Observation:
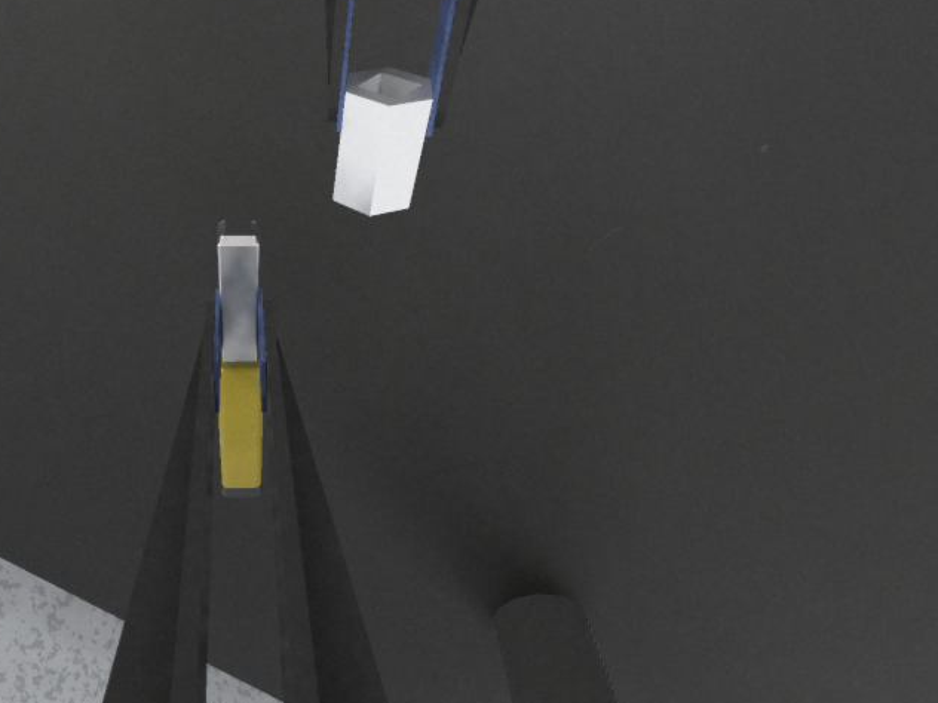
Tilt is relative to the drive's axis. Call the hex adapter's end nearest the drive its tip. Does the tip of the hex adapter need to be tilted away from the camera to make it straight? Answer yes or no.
no

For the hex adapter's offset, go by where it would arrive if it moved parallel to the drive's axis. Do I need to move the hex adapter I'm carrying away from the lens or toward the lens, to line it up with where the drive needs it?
I need to move it toward the lens.

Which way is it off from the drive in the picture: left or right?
Right
